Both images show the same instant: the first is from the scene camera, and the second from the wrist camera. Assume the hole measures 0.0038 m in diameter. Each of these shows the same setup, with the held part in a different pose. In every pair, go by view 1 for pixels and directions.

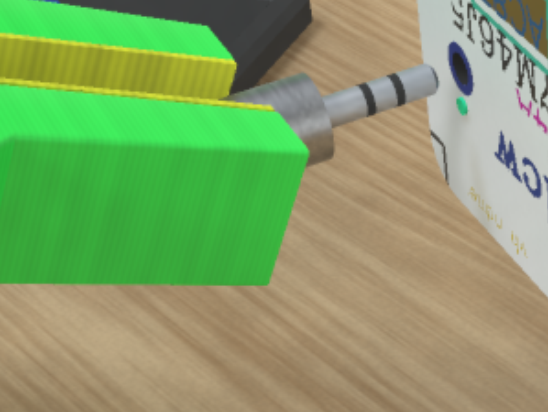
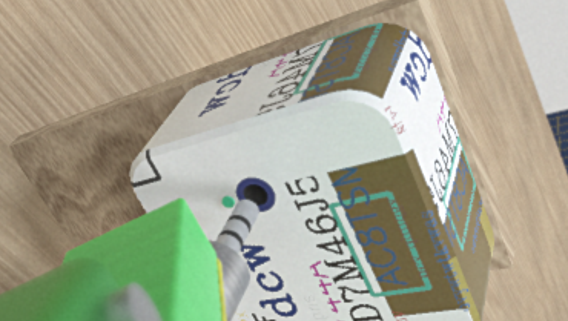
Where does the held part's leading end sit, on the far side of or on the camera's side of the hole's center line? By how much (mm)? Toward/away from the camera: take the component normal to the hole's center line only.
0 mm
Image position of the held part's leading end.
[433, 77]
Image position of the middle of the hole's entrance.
[460, 68]
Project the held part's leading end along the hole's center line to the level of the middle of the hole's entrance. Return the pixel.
[460, 68]
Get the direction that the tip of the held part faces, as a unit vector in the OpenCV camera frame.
[0.89, -0.34, 0.29]
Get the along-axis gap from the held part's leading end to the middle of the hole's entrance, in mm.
3 mm

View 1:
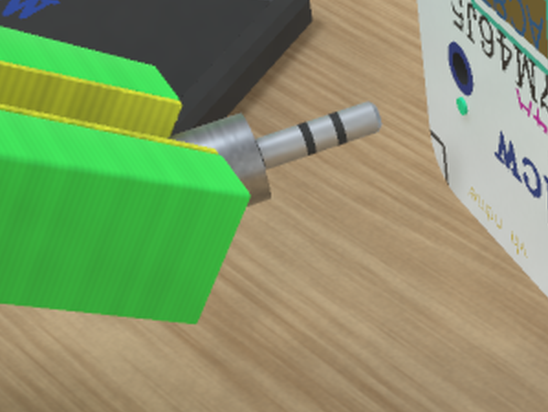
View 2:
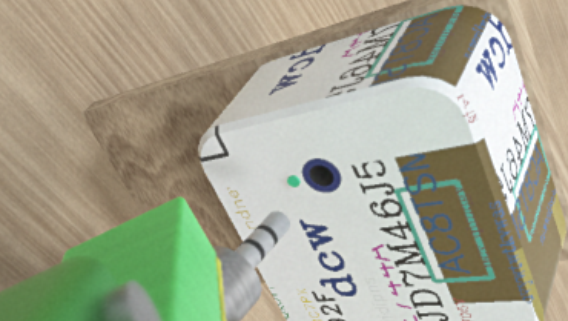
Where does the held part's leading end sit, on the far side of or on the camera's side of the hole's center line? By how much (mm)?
Far side, 1 mm
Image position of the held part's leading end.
[377, 115]
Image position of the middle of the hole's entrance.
[460, 68]
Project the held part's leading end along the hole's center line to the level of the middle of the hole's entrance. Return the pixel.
[462, 87]
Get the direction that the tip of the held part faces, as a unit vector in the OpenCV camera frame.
[0.92, -0.34, 0.17]
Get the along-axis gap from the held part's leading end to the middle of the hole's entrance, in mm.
10 mm
